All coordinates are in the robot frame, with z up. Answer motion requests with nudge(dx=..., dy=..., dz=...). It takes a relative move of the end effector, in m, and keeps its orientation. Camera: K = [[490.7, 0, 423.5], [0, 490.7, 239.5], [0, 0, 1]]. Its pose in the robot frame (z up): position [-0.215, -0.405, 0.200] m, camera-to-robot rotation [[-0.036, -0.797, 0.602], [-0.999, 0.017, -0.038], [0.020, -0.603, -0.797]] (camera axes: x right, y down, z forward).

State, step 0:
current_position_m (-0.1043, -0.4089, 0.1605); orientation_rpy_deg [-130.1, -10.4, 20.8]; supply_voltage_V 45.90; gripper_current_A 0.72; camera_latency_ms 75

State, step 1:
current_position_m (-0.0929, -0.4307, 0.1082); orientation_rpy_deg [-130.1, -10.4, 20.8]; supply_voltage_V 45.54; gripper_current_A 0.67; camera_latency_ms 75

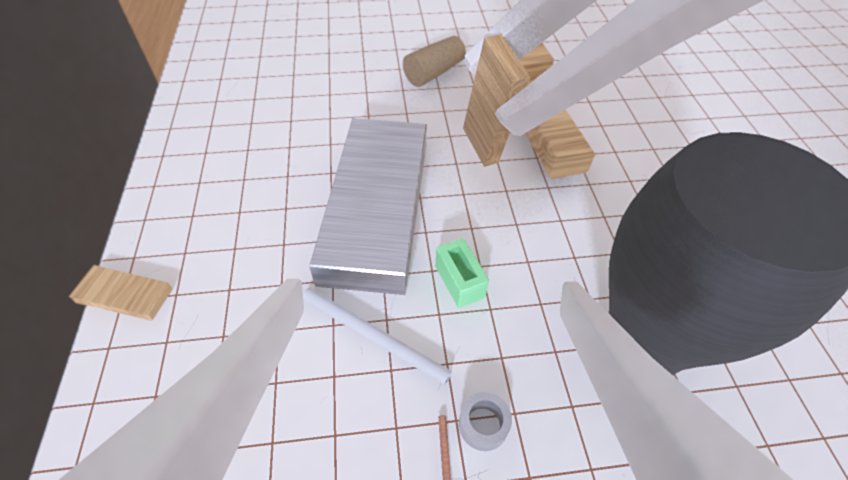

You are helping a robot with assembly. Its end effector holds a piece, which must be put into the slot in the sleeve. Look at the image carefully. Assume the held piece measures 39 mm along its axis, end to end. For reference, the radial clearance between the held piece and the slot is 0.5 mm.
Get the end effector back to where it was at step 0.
nudge(dx=-0.0114, dy=0.0218, dz=0.0523)
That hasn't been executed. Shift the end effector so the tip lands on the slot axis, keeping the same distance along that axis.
nudge(dx=-0.0012, dy=0.0006, dz=0.0000)
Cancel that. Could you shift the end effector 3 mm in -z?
nudge(dx=0.0000, dy=0.0000, dz=-0.0030)
